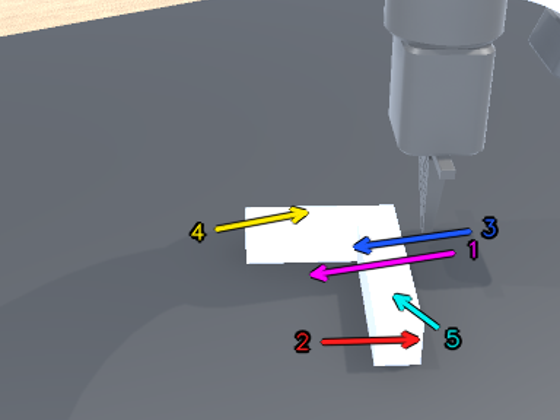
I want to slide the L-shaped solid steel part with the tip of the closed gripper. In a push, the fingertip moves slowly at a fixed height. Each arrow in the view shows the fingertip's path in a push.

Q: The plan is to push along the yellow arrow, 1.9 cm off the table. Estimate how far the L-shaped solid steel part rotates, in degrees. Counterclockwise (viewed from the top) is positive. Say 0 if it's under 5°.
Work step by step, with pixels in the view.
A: The push goes from [217, 229] to [304, 212].
In the view, it goes mostly right.
The center of mass is at [354, 262]. Projected to the push's height, it's at [354, 253].
The push's line passes above the center of mass.
Pushing right, above the center of mass, turns it clockwise.
Answer: -19
